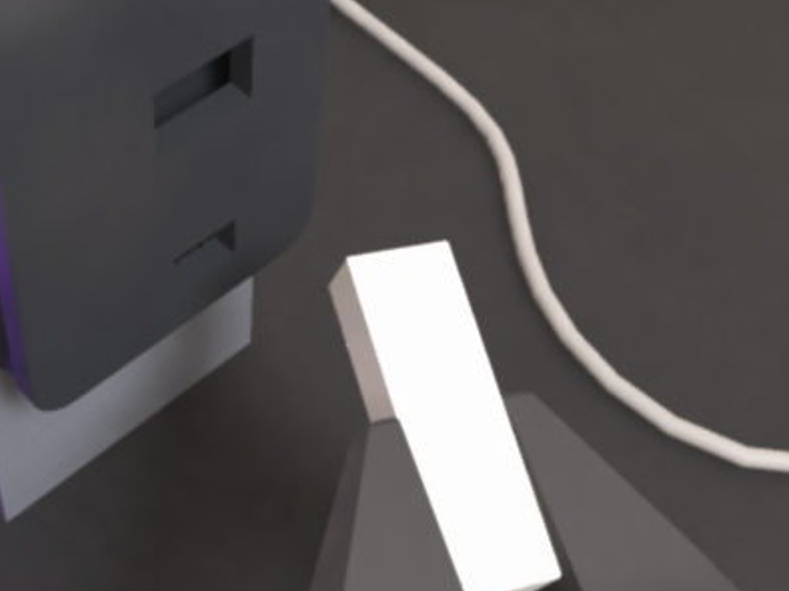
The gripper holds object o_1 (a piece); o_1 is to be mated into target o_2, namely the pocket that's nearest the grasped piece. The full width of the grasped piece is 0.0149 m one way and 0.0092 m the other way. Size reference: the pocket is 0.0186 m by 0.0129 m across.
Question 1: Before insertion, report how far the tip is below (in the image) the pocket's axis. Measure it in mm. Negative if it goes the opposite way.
+1.8
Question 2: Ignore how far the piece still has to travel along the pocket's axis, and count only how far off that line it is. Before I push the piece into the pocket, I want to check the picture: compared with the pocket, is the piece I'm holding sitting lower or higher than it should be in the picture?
lower
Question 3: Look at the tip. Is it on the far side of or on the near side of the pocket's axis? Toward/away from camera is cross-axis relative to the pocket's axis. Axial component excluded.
Far side
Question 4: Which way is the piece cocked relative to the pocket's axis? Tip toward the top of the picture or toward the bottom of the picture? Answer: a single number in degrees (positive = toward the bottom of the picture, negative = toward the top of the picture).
-31
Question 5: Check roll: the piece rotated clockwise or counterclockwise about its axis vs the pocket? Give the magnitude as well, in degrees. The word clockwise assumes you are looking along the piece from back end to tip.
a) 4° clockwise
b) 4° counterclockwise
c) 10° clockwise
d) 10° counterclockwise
a
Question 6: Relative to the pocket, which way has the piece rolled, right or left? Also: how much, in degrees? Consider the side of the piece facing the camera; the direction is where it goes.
Right, 4°
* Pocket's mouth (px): [204, 97]
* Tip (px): [387, 262]
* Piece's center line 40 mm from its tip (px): [477, 542]
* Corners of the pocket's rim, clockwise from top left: [153, 95], [253, 34], [251, 99], [156, 159]
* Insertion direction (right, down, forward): [-0.70, -0.59, 0.41]
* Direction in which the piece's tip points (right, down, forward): [-0.28, -0.91, 0.32]
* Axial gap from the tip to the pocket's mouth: 35.0 mm
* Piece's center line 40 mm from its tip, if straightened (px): [613, 447]
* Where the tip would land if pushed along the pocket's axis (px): [217, 123]
